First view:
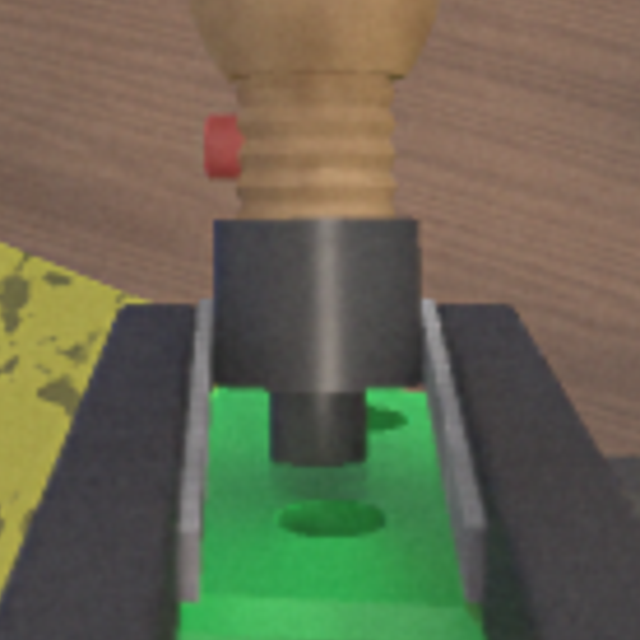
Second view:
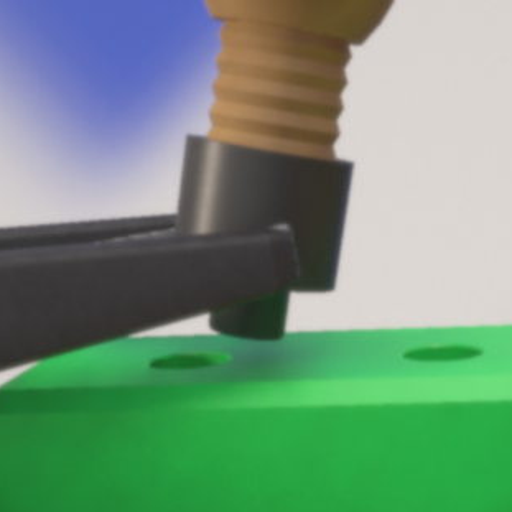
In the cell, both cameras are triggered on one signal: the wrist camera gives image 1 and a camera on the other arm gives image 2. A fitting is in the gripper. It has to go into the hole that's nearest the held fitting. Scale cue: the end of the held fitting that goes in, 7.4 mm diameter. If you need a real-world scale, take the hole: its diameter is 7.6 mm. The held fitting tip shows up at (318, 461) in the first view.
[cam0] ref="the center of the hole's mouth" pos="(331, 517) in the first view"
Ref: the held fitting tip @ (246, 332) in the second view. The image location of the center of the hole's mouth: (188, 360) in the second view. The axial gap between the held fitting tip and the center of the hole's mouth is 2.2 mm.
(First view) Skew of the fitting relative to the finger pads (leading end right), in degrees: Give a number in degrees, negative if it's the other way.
0.3
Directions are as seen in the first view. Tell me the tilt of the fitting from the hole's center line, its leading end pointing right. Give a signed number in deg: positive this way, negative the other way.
0.6
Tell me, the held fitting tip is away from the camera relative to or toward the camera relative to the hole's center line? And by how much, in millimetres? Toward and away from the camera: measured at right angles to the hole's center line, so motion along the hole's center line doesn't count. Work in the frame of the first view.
Away, 6 mm
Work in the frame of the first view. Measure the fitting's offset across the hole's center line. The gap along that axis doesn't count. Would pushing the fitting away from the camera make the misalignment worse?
Yes
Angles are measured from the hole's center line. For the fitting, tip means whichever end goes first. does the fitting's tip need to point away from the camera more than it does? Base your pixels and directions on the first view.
yes
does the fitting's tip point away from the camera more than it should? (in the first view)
no
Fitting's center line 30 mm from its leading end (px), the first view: (314, 53)
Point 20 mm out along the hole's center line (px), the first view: (331, 236)
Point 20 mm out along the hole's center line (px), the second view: (169, 146)
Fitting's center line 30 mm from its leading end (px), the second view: (290, 10)
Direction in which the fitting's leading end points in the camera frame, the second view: [-0.17, 0.96, 0.21]
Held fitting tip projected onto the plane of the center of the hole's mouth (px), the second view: (247, 355)
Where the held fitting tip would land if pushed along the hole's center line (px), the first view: (318, 491)
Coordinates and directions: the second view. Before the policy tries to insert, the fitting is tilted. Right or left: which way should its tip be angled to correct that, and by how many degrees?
Right, 11.9 degrees
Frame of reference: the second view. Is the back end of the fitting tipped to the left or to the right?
right
